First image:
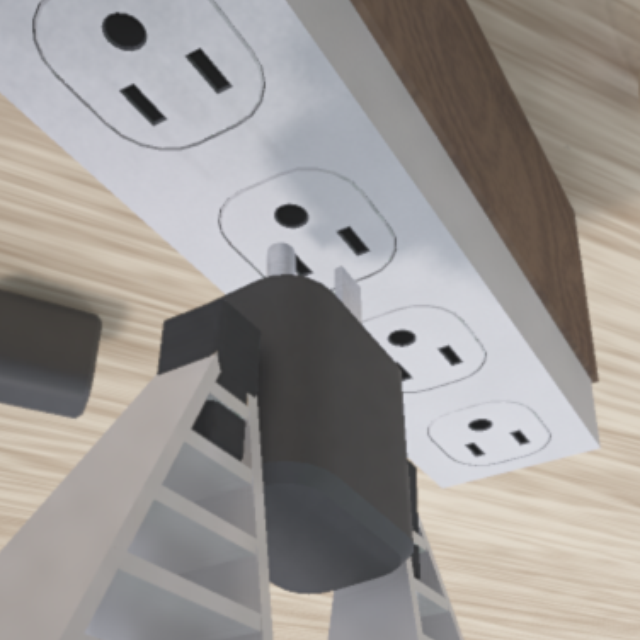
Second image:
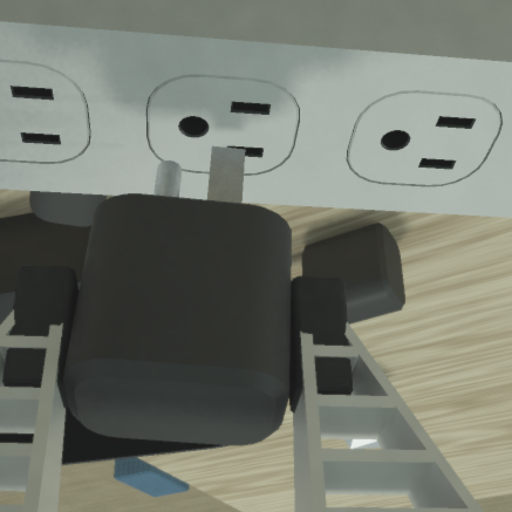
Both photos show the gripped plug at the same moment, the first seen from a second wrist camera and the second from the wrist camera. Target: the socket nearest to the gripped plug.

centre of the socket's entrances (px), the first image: (309, 236)
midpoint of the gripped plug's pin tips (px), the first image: (300, 272)
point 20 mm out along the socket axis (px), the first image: (306, 324)
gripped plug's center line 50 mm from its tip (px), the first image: (299, 524)
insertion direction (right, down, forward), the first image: [-0.03, -0.89, 0.46]
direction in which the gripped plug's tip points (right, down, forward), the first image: [-0.06, -0.84, 0.53]
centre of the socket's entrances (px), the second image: (222, 129)
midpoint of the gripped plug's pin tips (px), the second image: (200, 170)
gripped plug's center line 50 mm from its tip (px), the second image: (177, 395)
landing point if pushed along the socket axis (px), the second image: (201, 122)
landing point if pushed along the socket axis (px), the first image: (302, 218)
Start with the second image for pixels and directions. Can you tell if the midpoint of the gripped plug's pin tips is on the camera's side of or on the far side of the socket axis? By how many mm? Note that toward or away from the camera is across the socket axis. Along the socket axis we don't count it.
camera's side, 1.7 mm
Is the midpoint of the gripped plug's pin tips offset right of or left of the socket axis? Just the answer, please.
left
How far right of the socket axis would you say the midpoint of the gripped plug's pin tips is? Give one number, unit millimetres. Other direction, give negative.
-4.4
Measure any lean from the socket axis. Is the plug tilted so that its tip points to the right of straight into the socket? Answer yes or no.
yes
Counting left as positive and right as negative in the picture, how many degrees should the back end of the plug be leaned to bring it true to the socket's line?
-3°
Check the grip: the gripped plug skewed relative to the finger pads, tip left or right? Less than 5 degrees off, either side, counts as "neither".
neither
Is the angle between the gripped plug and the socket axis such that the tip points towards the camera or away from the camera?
away
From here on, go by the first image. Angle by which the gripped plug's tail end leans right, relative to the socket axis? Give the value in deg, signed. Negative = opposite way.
1
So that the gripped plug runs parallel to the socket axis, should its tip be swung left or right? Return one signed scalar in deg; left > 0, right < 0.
-1
